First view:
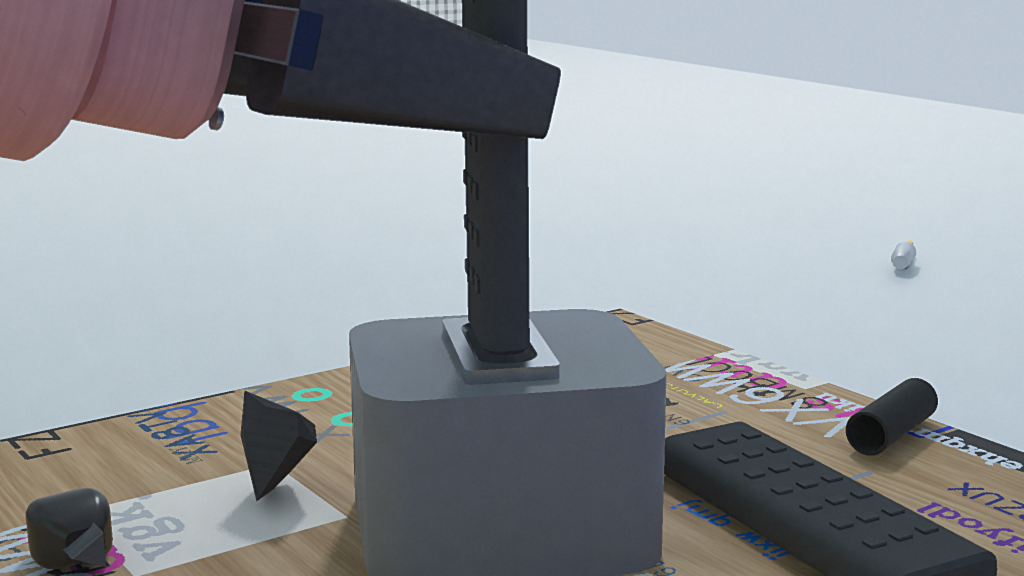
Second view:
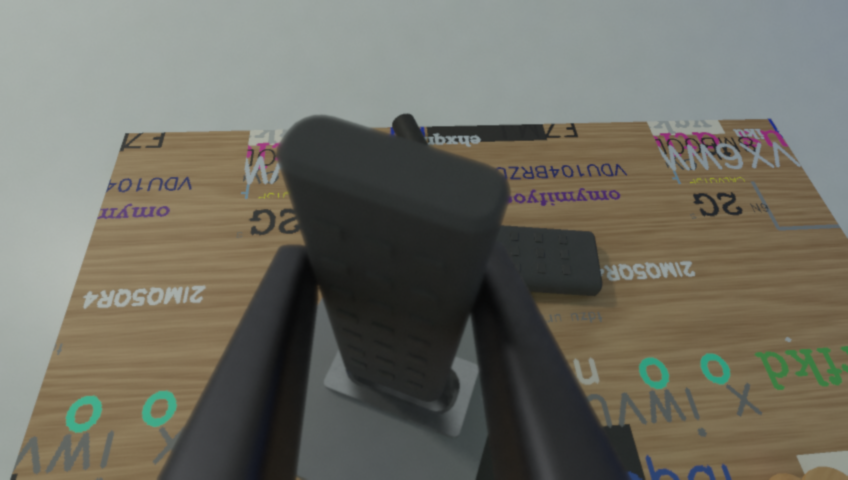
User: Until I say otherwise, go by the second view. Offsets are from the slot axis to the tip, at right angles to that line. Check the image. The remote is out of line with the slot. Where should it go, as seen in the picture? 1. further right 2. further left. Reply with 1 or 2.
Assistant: 1
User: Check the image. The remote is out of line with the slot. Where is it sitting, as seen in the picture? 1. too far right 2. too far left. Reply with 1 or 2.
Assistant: 2
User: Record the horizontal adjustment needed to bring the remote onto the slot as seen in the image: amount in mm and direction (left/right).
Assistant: 2.6 mm right
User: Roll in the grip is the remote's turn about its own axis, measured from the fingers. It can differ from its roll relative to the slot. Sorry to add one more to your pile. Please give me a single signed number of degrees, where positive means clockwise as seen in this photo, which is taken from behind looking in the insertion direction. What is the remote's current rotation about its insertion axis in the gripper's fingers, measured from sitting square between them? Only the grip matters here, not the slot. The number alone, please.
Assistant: 23
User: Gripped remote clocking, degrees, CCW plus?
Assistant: -23°
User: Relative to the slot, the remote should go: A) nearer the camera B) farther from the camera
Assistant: A
